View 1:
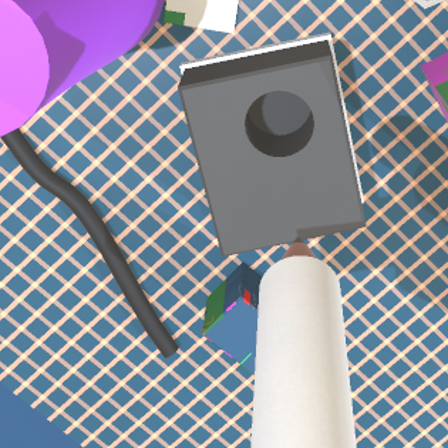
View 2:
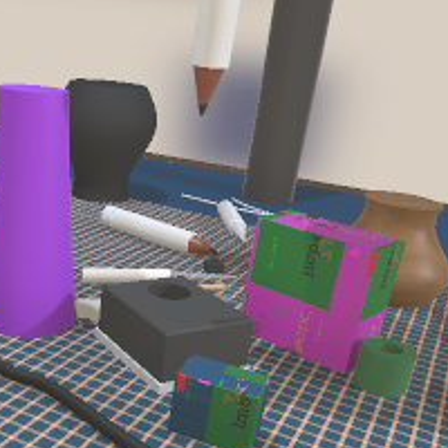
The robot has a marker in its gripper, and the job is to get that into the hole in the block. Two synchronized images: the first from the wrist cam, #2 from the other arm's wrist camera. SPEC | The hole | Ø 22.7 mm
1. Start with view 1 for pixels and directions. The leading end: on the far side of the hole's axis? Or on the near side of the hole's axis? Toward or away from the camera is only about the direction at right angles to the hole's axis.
far side
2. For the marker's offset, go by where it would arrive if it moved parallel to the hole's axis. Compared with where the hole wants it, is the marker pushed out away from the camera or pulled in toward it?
Pushed out
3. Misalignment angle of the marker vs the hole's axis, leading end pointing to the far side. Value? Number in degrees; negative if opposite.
-4.8
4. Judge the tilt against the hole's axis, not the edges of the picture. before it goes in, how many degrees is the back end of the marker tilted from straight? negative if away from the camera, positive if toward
-4.8°
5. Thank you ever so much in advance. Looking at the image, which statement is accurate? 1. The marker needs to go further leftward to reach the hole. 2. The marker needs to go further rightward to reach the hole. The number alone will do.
1
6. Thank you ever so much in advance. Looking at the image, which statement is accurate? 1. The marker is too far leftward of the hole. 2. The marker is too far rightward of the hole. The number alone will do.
2
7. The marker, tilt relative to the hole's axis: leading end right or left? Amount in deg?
1.2 degrees right
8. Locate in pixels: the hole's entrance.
[279, 124]
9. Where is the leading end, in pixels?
[298, 240]
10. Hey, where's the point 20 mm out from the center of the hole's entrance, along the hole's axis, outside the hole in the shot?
[280, 143]
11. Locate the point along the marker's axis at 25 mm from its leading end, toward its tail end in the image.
[300, 301]
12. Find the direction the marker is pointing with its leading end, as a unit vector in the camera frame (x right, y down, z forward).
[-0.06, -0.39, 0.92]
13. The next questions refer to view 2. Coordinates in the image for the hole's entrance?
[169, 291]
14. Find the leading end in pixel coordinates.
[201, 115]
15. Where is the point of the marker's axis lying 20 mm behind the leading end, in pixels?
[208, 68]
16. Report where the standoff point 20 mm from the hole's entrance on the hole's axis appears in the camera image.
[174, 254]
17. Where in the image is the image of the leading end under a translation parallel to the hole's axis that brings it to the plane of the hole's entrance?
[176, 291]
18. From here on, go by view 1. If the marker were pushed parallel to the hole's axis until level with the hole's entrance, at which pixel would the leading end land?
[290, 127]
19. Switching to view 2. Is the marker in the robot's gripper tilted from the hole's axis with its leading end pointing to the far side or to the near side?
far side
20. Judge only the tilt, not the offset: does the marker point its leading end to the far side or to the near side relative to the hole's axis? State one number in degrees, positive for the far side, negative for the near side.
4.8
